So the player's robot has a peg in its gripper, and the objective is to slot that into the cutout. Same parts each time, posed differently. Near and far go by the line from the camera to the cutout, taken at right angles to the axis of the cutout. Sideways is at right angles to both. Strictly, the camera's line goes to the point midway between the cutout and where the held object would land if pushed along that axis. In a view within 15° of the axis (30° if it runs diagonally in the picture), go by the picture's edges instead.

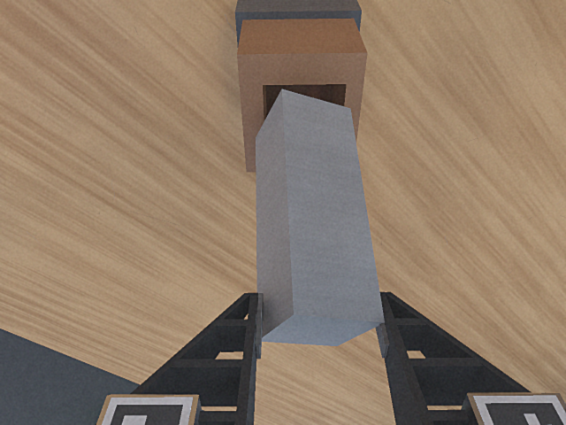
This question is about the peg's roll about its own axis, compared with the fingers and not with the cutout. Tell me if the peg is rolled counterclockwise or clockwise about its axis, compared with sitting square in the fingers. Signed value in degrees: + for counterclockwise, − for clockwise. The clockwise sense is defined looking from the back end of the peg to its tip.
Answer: -23
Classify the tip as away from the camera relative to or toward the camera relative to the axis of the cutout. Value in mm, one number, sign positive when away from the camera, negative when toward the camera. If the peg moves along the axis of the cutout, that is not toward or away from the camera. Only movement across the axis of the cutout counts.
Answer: -2.4
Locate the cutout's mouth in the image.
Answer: [303, 121]
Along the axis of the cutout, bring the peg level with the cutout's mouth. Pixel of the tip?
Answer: [300, 116]
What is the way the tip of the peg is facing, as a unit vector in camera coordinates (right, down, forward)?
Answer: [-0.04, -0.86, 0.51]

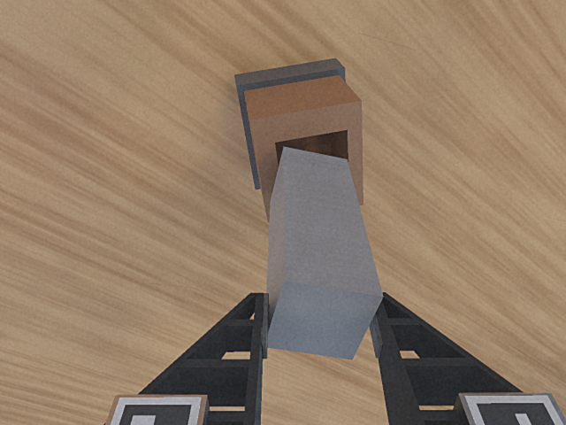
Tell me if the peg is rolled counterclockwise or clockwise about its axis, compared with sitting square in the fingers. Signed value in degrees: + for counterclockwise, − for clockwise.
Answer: -13
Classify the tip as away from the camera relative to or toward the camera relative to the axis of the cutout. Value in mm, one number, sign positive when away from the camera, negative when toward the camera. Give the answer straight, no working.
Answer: 1.0
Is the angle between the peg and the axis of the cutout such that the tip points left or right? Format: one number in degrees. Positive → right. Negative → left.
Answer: 8
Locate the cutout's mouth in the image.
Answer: [314, 168]
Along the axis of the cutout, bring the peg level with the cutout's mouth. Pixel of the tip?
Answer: [305, 174]
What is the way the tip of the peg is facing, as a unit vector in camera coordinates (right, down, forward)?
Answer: [0.00, -0.56, 0.83]

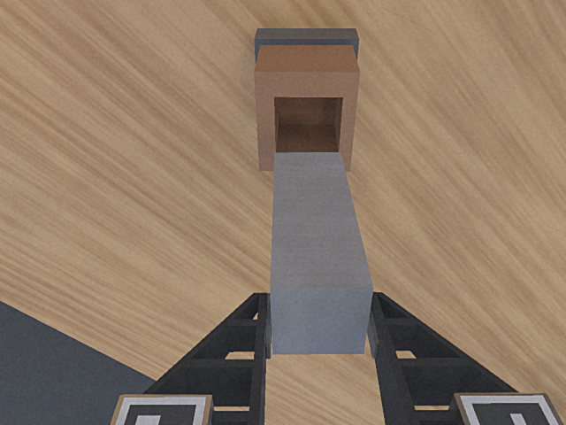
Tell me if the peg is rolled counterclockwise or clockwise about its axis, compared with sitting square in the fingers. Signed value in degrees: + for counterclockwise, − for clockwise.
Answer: 0
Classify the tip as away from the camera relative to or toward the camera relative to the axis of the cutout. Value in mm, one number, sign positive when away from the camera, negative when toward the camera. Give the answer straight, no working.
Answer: 8.3
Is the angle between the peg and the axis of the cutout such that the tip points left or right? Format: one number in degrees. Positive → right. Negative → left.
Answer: -2
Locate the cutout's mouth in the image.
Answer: [307, 128]
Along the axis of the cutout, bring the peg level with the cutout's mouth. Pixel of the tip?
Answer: [306, 145]
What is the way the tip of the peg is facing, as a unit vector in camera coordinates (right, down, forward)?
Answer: [0.00, -0.56, 0.83]
